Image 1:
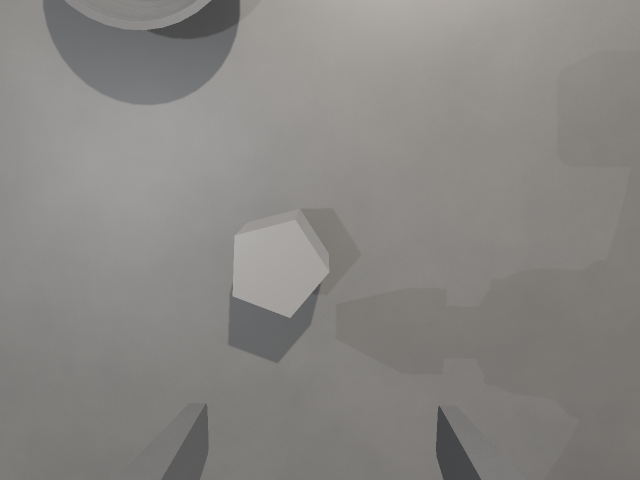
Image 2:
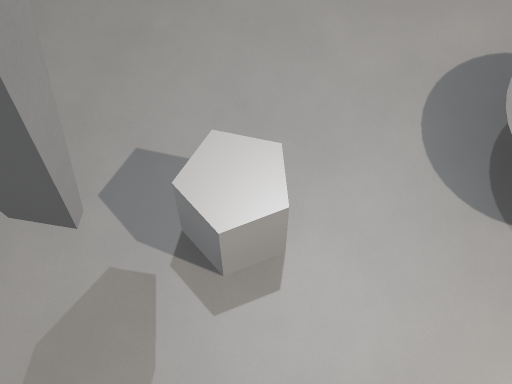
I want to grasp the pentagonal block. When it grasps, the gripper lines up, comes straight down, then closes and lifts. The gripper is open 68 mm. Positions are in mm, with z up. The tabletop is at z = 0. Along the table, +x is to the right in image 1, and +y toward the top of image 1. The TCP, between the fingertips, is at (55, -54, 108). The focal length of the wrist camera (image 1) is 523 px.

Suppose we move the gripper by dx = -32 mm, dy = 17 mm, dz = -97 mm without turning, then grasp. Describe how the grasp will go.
It's held firmly, and lifts cleanly.
